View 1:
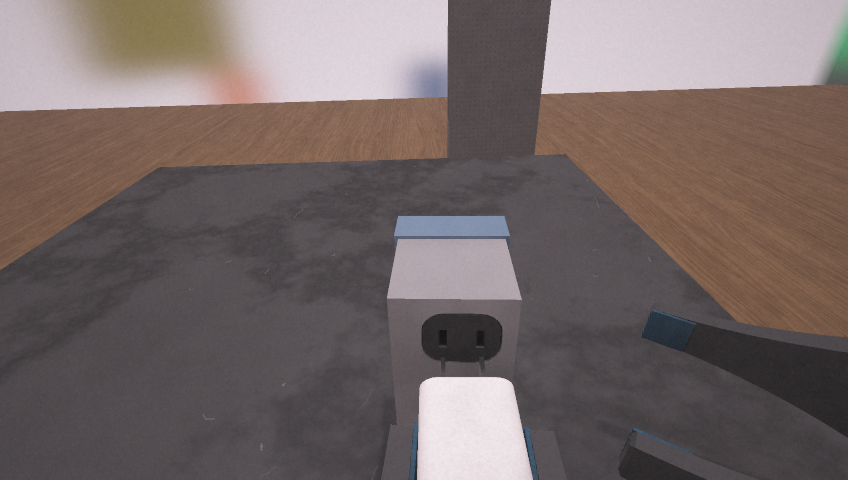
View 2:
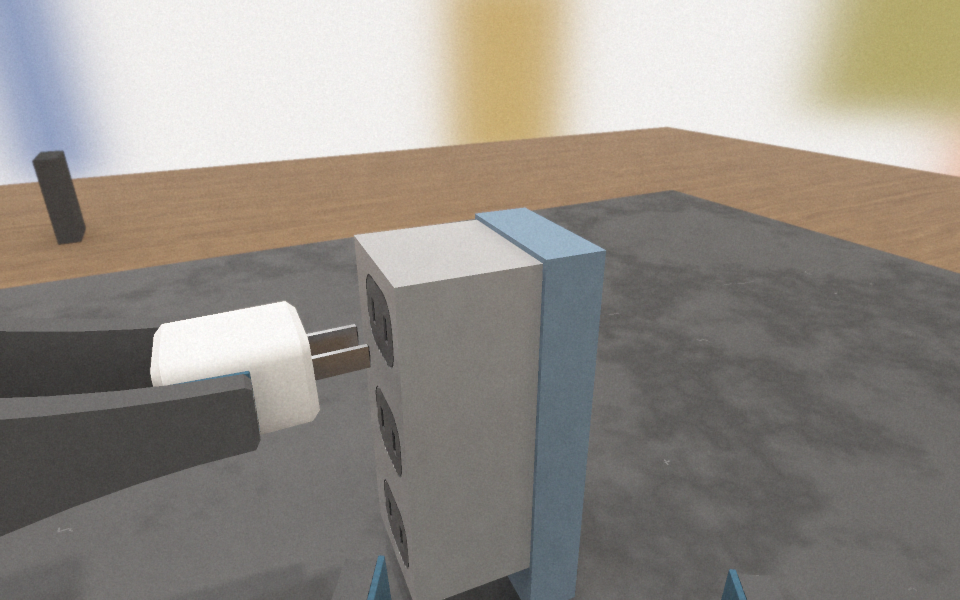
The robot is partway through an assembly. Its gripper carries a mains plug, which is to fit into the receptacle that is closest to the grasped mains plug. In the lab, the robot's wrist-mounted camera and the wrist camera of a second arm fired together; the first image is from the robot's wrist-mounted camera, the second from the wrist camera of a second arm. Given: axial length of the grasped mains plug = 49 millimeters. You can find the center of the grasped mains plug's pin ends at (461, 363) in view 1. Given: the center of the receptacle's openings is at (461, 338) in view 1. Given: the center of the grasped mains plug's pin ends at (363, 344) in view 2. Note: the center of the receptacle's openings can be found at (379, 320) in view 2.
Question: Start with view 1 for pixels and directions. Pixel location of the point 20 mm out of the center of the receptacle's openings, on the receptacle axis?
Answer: (464, 386)
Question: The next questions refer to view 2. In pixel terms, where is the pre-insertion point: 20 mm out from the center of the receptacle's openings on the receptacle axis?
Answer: (302, 334)
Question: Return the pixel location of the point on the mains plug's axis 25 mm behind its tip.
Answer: (266, 366)
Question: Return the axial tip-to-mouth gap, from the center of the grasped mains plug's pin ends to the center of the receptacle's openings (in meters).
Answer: 0.0047 m
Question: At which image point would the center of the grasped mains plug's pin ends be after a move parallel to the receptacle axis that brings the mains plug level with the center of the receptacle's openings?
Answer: (380, 341)
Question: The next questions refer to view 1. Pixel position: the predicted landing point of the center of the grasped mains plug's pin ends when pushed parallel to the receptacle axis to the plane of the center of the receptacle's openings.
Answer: (461, 352)
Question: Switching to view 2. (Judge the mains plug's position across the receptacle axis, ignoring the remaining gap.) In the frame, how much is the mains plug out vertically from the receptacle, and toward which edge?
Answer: 5.7 mm, toward the bottom edge
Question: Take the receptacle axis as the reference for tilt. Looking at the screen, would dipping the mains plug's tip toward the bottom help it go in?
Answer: Yes
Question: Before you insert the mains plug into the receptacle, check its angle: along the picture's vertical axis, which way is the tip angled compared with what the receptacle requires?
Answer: Up
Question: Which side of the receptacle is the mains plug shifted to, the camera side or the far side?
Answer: The far side, 2.9 mm.
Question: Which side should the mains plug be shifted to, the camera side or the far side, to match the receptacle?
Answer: The camera side, 2.9 mm.
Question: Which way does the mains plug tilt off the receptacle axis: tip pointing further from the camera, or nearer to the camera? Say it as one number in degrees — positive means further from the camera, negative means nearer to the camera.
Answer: 1
